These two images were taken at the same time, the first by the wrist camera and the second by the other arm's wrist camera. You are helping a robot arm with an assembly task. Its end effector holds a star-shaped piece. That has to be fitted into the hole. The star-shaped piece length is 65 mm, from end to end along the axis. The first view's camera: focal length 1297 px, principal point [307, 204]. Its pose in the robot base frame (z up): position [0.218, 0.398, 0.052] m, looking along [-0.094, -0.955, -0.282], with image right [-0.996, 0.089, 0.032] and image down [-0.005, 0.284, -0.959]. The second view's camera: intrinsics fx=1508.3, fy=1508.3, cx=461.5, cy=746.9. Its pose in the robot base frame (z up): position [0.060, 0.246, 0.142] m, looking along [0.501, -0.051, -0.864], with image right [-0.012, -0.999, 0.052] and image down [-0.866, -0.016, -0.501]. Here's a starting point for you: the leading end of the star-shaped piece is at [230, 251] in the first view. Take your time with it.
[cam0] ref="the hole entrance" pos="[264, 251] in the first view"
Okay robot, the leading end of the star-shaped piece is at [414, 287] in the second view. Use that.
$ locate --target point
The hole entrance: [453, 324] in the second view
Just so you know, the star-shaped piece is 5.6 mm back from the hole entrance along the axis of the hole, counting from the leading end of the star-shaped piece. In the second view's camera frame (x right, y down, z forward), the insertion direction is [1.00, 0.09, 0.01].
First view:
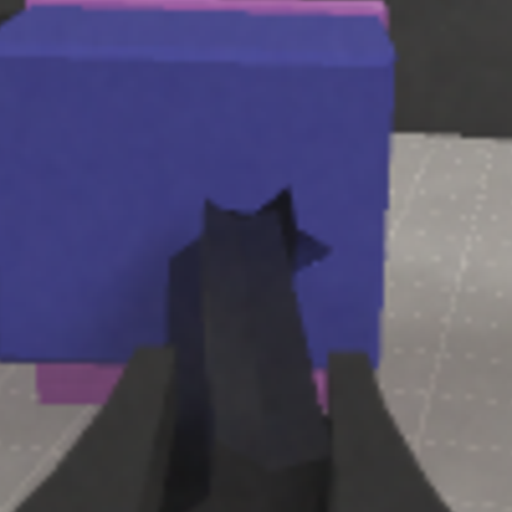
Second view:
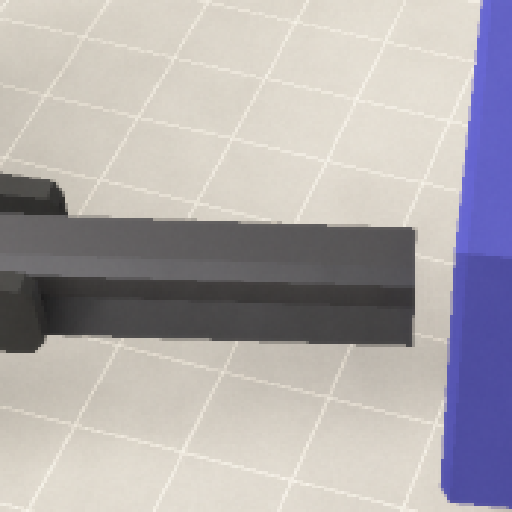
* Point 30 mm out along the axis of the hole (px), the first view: [257, 339]
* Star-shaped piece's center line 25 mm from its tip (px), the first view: [238, 325]
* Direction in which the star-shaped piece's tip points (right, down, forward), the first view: [-0.09, -0.28, 0.95]
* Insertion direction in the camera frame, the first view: [-0.01, -0.28, 0.96]
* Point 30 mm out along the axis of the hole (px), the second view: [225, 303]
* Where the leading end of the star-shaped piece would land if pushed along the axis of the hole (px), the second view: [456, 291]
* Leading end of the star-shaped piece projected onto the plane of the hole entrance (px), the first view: [233, 237]
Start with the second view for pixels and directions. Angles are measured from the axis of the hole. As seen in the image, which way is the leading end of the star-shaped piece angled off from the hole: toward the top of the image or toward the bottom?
top
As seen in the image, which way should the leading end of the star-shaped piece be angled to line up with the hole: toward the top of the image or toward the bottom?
bottom
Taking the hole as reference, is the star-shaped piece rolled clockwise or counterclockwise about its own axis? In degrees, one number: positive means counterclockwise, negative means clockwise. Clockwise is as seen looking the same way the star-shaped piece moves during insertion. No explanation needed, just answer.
-28
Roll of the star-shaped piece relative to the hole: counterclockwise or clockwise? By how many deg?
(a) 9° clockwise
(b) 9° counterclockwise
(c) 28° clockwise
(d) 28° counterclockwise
c
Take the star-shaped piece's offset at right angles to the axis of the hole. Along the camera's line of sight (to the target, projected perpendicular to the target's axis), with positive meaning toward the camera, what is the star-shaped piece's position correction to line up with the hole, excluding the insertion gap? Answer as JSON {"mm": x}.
{"mm": 1.8}
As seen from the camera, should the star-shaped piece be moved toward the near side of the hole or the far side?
near
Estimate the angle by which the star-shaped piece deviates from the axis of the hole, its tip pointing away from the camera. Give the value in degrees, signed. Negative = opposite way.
3
